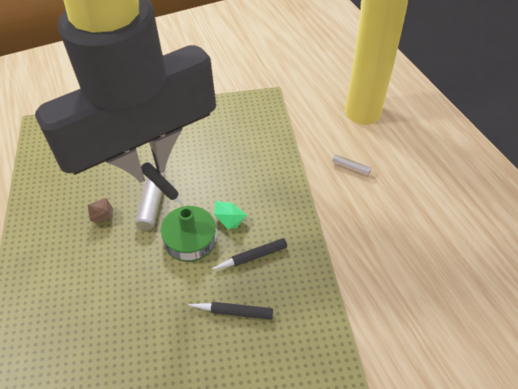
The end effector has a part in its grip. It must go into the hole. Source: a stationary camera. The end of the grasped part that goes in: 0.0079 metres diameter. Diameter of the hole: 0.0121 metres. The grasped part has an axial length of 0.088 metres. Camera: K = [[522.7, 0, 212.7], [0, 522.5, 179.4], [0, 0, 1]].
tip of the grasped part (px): (182, 204)
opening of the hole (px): (185, 213)
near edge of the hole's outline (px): (186, 217)
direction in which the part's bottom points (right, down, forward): [0.35, 0.43, 0.83]
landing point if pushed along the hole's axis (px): (183, 210)
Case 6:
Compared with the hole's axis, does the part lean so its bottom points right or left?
right
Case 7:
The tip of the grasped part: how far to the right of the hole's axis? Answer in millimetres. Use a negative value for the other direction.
-2
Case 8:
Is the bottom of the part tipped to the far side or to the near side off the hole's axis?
far side
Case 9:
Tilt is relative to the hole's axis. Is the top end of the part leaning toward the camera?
Yes
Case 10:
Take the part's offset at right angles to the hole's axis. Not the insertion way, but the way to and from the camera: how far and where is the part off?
4 mm too far from the camera
